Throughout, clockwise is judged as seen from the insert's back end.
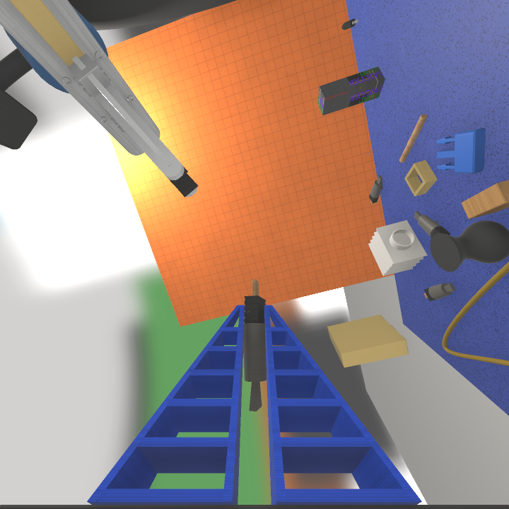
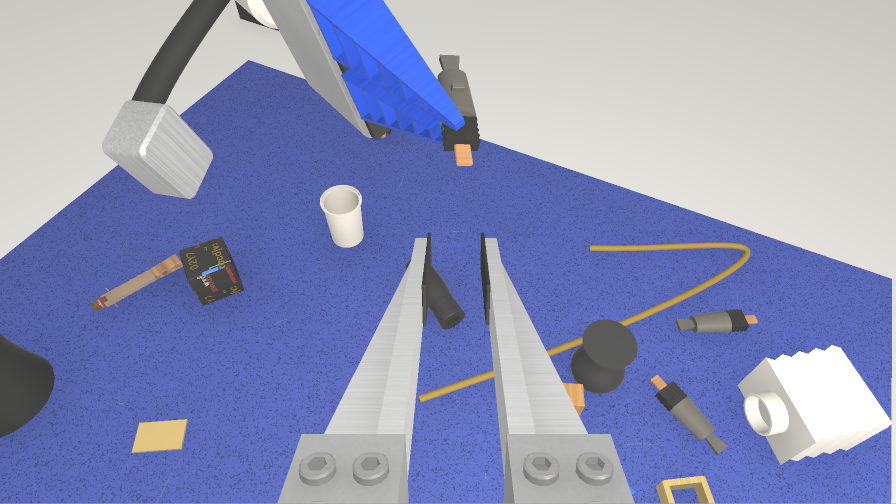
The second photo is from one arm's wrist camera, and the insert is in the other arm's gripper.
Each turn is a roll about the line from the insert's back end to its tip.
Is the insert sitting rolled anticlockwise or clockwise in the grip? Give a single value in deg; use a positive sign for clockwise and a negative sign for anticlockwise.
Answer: -18
